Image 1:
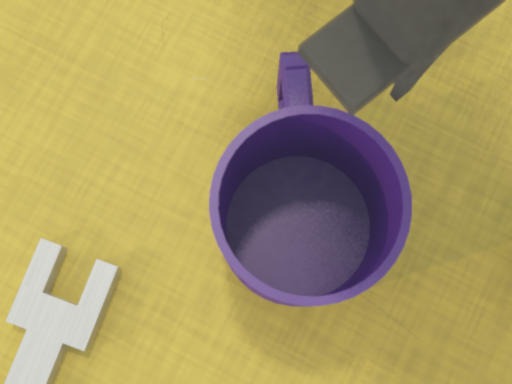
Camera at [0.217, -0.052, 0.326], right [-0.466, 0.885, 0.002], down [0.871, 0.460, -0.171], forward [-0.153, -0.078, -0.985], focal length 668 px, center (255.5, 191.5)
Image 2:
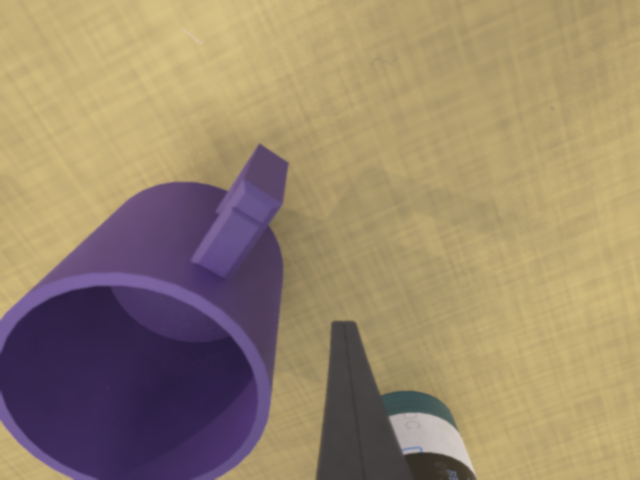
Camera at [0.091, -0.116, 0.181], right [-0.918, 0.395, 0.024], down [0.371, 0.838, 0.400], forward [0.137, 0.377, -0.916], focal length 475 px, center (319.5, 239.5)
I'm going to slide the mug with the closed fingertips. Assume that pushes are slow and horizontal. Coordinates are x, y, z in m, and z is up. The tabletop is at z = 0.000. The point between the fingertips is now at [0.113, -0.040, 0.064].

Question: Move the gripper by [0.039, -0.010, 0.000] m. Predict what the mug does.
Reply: It slides along with almost no turn.

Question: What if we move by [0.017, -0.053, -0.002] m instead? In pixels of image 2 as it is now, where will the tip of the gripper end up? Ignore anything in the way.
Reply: [205, 184]

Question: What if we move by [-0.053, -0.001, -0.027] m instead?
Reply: [484, 222]

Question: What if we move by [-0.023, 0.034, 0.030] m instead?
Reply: [485, 461]
